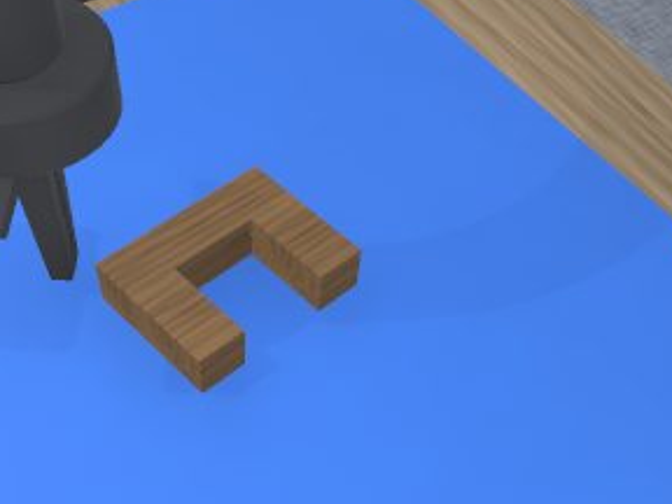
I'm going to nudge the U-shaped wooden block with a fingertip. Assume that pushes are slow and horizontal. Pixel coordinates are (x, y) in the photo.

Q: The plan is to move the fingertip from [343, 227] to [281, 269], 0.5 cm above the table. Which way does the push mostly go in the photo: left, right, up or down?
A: left

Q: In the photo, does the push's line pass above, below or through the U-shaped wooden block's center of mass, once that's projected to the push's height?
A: Below it

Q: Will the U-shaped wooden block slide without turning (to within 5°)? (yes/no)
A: no
